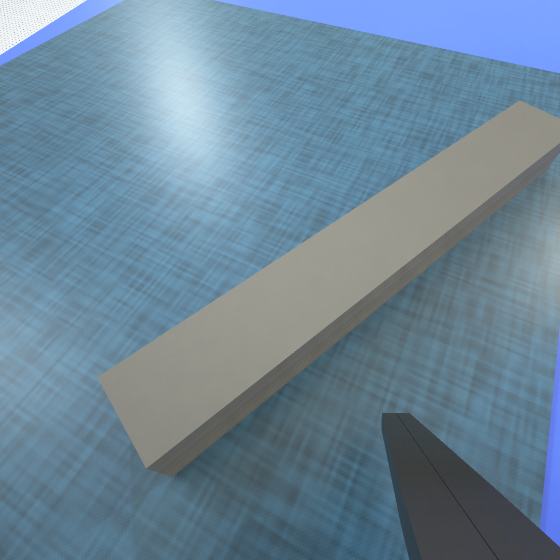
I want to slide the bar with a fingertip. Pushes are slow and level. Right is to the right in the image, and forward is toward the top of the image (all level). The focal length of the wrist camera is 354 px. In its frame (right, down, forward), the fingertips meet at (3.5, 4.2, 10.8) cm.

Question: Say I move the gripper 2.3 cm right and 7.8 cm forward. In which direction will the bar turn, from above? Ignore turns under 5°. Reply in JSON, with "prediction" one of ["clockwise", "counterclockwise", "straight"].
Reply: {"prediction": "straight"}

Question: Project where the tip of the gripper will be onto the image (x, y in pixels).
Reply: (415, 226)
